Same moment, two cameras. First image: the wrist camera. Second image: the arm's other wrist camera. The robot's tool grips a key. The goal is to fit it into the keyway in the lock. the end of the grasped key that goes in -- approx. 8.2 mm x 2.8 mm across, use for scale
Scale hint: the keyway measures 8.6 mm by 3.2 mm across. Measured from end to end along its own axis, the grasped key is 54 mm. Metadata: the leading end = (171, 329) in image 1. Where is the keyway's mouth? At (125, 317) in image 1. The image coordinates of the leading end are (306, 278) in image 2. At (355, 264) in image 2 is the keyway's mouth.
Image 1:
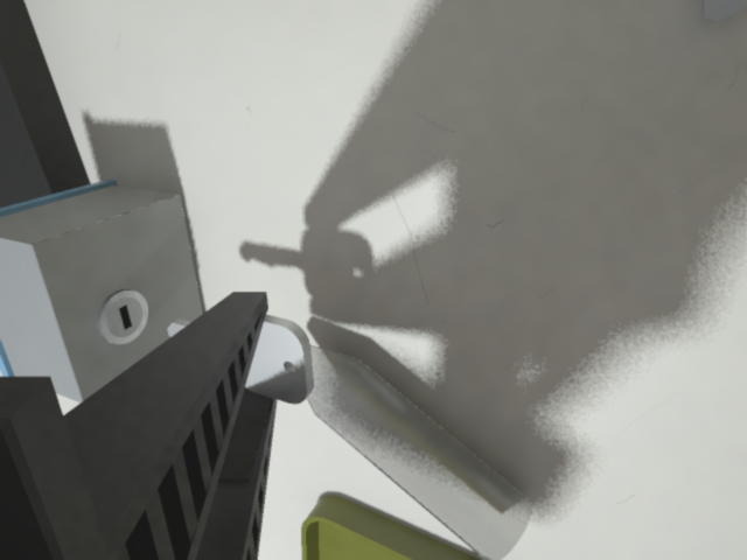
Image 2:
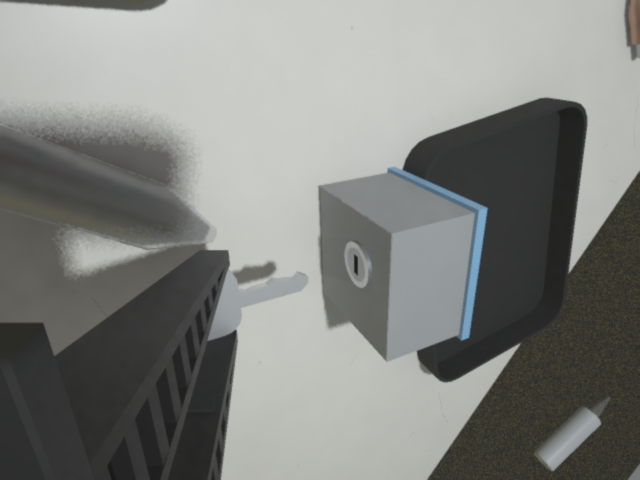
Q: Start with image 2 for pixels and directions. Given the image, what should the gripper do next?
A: It's lined up and straight, so slide it straight in.
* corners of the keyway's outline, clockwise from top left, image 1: (118, 308), (126, 304), (132, 326), (124, 330)
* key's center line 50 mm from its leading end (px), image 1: (298, 365)
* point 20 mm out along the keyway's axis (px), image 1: (167, 329)
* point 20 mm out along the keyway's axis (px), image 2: (310, 277)
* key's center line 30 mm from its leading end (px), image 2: (229, 299)
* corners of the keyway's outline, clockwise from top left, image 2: (353, 253), (358, 256), (357, 275), (353, 272)
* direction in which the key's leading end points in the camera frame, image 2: [0.90, -0.21, 0.39]
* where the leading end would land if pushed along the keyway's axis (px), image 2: (355, 264)
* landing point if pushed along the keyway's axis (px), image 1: (125, 317)
